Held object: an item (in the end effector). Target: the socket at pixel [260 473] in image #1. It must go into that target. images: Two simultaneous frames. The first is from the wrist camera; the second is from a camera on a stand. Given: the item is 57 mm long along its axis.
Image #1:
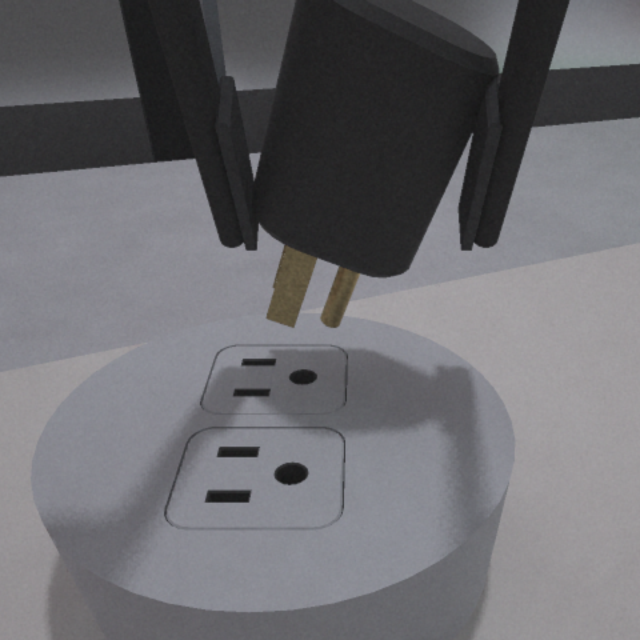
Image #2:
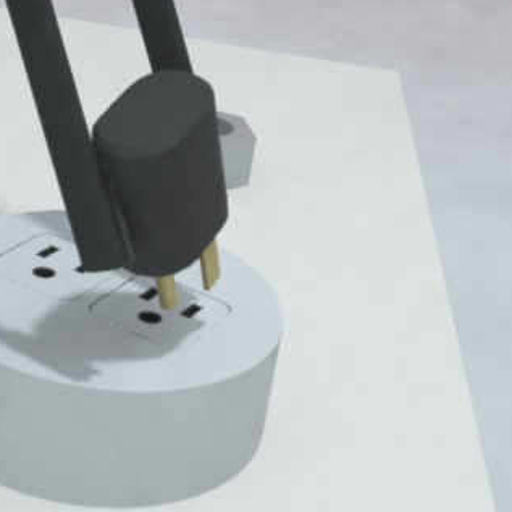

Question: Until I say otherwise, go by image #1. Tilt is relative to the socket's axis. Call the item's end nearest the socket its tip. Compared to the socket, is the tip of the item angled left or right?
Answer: Left.
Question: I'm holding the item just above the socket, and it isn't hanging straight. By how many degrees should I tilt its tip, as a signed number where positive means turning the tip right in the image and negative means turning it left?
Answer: 20°
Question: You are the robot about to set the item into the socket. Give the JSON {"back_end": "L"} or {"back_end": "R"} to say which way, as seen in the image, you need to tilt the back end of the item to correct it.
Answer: {"back_end": "L"}
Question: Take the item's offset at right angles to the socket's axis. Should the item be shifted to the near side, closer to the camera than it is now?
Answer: Yes
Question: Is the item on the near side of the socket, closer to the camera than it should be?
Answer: No
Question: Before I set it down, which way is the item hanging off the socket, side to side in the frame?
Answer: Right
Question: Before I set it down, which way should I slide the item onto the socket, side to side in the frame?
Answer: Left
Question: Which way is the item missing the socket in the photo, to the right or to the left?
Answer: It's missing it to the right.
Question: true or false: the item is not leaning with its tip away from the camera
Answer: false
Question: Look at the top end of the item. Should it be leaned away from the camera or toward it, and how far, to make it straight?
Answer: Away from the camera, 8 degrees
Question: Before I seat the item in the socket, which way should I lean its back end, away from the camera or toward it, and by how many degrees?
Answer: Away from the camera, by 8 degrees.
